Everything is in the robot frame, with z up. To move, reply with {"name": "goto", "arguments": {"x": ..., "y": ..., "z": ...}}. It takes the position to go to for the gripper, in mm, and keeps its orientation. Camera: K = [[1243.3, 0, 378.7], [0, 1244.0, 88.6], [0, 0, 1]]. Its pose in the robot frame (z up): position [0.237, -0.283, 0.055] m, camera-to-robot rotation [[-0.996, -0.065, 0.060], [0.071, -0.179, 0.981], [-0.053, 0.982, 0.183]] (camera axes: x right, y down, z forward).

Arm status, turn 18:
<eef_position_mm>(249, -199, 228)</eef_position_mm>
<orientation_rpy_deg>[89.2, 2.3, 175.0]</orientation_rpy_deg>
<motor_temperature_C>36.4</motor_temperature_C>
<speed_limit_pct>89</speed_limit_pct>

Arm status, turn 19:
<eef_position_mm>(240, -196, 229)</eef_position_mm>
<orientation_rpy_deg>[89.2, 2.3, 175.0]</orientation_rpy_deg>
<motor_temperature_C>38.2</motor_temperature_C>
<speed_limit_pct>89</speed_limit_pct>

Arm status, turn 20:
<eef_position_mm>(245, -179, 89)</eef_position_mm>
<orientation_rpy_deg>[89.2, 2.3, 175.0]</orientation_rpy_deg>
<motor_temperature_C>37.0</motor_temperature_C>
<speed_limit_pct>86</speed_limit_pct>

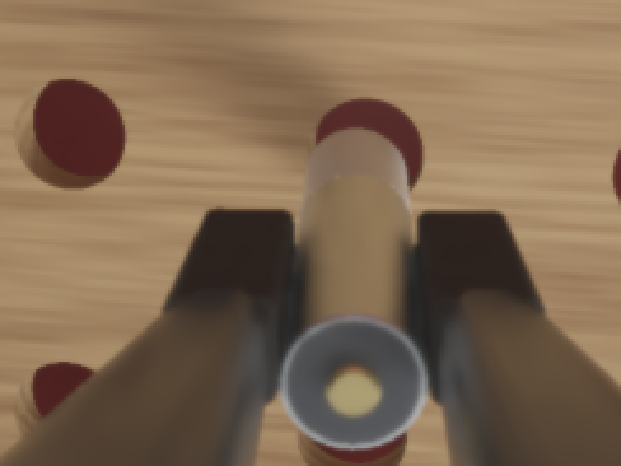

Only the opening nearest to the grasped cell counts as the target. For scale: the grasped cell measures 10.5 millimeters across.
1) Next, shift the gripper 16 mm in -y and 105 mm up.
{"name": "goto", "arguments": {"x": 245, "y": -195, "z": 194}}
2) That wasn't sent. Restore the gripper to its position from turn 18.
{"name": "goto", "arguments": {"x": 249, "y": -199, "z": 228}}
